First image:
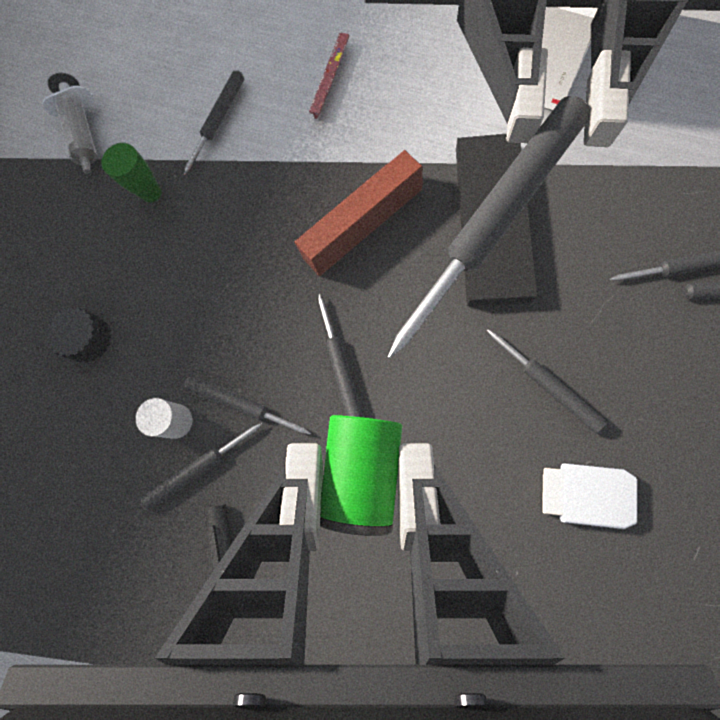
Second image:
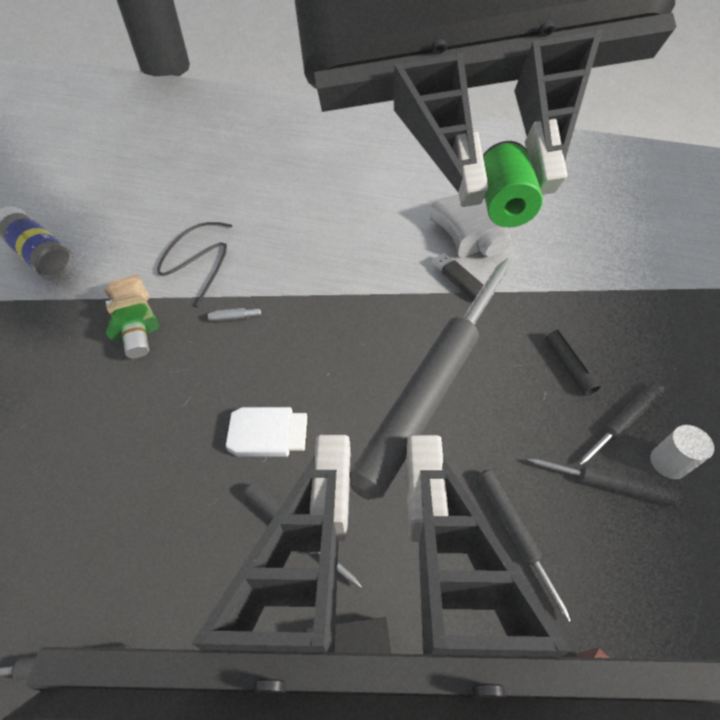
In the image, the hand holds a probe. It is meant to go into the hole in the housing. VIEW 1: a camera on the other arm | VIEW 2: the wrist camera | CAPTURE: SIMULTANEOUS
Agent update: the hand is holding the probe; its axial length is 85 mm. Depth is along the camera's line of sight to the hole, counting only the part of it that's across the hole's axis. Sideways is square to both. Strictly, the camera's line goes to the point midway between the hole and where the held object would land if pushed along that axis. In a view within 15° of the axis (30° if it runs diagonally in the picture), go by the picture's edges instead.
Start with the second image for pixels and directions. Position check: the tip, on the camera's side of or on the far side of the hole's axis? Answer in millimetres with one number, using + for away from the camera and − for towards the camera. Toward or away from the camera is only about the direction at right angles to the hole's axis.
5.0
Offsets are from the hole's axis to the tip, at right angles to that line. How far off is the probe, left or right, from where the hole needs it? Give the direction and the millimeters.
5.7 mm left
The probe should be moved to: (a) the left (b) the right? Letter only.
b
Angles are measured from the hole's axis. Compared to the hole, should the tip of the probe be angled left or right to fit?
Left.
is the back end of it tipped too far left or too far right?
left
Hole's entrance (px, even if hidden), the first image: (366, 419)
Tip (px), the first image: (388, 357)
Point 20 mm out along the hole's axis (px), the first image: (375, 334)
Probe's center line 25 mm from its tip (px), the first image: (447, 279)
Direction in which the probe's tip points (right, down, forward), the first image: [-0.60, 0.79, -0.12]
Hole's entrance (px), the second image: (515, 206)
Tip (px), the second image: (507, 258)
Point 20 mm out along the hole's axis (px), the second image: (526, 249)
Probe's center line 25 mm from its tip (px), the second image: (473, 313)
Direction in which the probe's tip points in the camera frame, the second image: [0.52, -0.70, 0.48]
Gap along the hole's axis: 16.2 mm
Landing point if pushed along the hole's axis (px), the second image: (500, 224)
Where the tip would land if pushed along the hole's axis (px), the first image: (382, 422)
